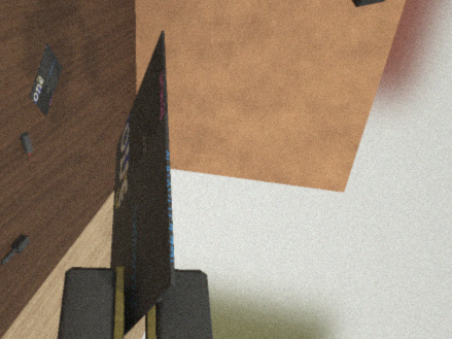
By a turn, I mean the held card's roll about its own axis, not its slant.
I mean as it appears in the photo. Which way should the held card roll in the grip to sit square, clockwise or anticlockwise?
anticlockwise

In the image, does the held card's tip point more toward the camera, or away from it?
away

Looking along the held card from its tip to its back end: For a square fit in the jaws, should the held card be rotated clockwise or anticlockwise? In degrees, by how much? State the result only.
clockwise, 17 degrees

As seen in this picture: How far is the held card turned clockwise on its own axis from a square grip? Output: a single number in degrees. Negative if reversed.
17
